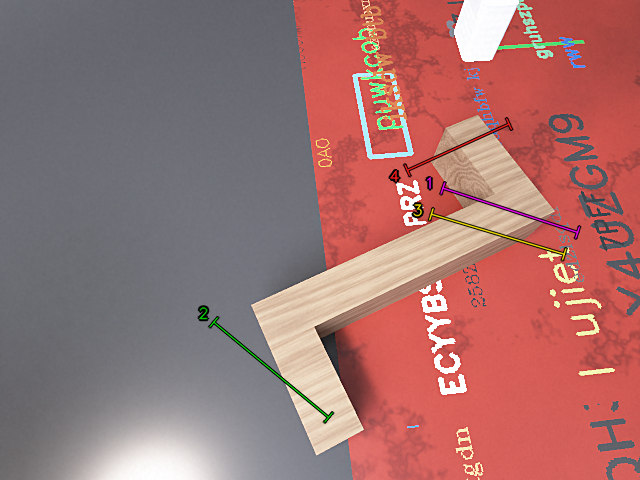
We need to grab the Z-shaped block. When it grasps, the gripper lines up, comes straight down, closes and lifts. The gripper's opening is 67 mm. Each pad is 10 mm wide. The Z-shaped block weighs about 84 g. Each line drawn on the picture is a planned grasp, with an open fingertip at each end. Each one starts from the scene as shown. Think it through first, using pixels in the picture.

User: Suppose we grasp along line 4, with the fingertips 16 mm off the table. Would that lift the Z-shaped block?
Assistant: Open fingertips: [407, 170] and [509, 124]
Way in: clear.
The fingers overlap it by 14 mm from their tips.
Width at the pads: 19 mm
Once gripped, the pads press on it head-on.
Weight: about 84 g
Center of mass: [404, 267], 79 mm horizontally from the middle of where it's gripped
The pads can hold that.
Answer: Yes

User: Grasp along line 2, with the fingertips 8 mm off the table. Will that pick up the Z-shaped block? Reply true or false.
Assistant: Open fingertips: [213, 322] and [328, 417]
Way in: a finger hits the Z-shaped block at [339, 404].
Answer: false
